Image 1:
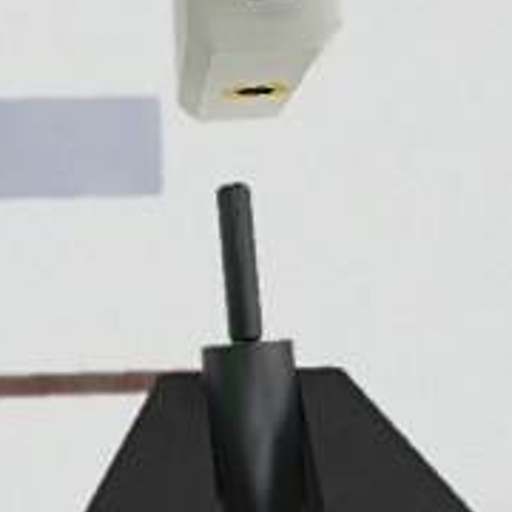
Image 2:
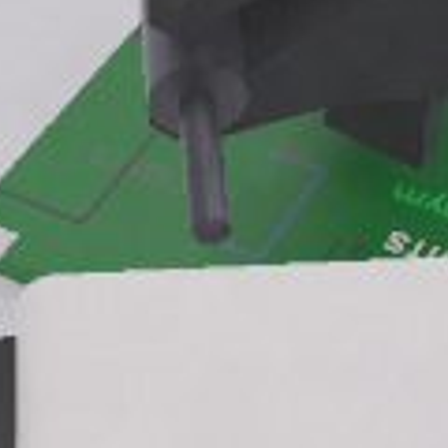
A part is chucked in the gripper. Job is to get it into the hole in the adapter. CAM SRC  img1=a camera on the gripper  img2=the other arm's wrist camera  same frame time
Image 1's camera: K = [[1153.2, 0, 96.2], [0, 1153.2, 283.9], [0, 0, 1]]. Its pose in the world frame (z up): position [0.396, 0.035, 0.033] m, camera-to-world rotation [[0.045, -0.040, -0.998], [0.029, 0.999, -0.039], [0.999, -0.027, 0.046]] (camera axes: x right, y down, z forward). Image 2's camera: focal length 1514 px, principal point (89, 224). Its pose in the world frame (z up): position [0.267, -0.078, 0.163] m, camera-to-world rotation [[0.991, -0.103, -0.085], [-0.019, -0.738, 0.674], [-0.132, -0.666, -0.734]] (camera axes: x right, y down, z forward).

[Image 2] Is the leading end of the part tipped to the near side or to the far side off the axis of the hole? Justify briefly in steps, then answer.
Leading end at (210, 236)
20 mm back along its center line: (196, 86)
If it were straight, that would be at (196, 91)
The difference has a component of 4.9 px to the near side
At about 6.92 px/mm, that's 4.9 / 6.92 = 0.7 mm
Its rear end leans asin(0.7 / 20) = 2° that way, so its leading end points to the far side
So: Far side
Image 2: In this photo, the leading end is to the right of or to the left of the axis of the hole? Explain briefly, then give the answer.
Leading end at (210, 236), hole at (246, 298)
Gap along the axis ≈ 10.0 mm
Pushed straight in, it lands at (218, 318)
Its miss has a component of 29.4 px left
Scale that way ≈ 11.05 px/mm
Offset = 29.4 / 11.05 = 2.7 mm
So: Left
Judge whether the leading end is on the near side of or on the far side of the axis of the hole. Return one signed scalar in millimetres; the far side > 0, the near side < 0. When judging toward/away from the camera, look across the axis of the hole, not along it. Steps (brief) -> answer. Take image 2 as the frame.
Image 2: leading end at (210, 236), hole at (246, 298)
Image 1: leading end at (232, 184), hole at (254, 91)
Let g be the gap along the axis, d the offset away from image 2's camera, and s the offset to the right in image 2
s ≈ -2.7 mm
In image 2 it looks 6.3 mm out along the axis: 0.79 g - 0.62 d - 0.01 s = 6.3
In image 1 it looks -3.1 mm across the axis (right is positive): -0.98 d + 0.19 s = -3.1
Solving: g = 10.0 mm, d = 2.6 mm
So: 2.6
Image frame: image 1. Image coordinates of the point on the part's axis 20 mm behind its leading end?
(247, 360)
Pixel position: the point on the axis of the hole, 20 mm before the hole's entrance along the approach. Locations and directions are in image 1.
(264, 269)
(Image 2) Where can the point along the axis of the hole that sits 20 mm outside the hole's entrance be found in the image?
(228, 140)
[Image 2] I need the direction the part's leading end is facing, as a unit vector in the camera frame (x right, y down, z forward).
[0.03, 0.77, -0.63]
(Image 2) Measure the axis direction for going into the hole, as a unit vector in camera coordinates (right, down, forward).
[0.02, 0.75, -0.66]
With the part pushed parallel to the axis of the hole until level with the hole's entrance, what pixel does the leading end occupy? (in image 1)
(228, 96)
